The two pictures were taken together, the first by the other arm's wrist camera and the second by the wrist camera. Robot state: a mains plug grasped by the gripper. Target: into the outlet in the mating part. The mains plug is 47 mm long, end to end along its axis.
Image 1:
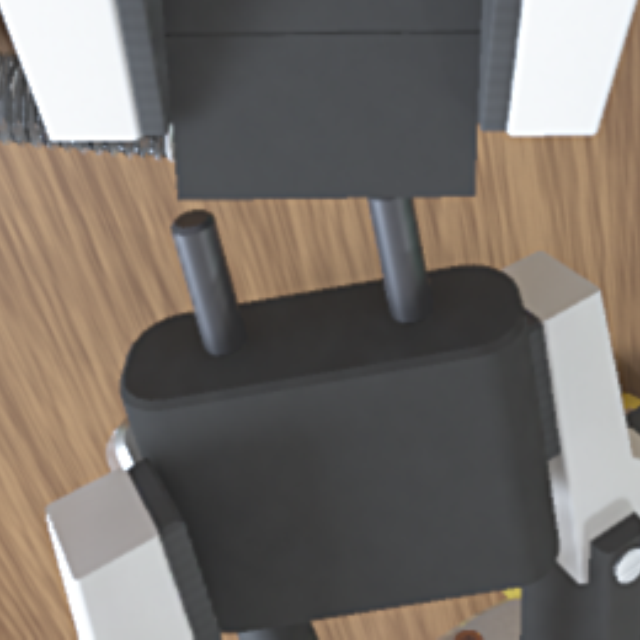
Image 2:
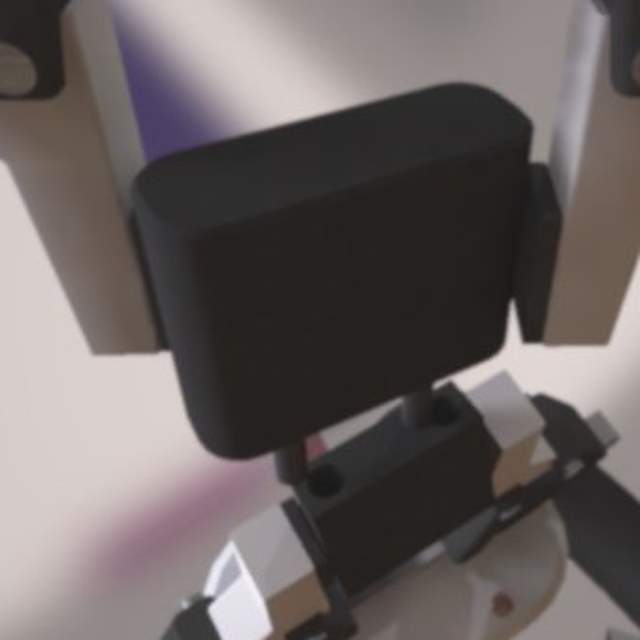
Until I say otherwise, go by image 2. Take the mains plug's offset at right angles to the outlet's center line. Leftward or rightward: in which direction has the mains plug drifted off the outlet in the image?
Leftward

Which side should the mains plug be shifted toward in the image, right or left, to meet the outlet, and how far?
Right, 4 mm

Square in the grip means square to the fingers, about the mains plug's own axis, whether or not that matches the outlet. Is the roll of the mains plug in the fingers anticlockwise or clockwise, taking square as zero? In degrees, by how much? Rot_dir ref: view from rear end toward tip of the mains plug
28 degrees anticlockwise

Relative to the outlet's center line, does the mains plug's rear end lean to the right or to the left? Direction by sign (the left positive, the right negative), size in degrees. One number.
-10

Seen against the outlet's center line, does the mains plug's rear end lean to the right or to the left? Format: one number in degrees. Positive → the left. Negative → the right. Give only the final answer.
-10

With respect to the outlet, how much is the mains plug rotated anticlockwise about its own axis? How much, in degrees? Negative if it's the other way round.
-1

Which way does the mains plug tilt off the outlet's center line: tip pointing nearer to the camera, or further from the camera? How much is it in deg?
1 degree nearer
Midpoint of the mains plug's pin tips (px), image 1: (289, 201)
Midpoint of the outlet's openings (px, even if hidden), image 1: (327, 177)
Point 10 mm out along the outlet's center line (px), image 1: (329, 268)
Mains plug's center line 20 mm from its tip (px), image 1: (329, 368)
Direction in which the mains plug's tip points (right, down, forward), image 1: [-0.18, -0.91, -0.38]
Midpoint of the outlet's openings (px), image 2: (385, 445)
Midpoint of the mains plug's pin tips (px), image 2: (357, 446)
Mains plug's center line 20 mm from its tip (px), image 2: (352, 340)
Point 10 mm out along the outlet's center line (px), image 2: (372, 400)
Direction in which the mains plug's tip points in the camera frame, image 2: [-0.02, 0.75, 0.66]
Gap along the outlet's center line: 2 mm
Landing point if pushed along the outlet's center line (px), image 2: (360, 454)
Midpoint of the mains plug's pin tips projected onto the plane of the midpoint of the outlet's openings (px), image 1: (288, 182)

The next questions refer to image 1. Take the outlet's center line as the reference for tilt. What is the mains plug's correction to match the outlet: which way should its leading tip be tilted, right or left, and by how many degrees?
Right, 10 degrees

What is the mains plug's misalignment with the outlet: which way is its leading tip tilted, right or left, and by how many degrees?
Left, 10 degrees
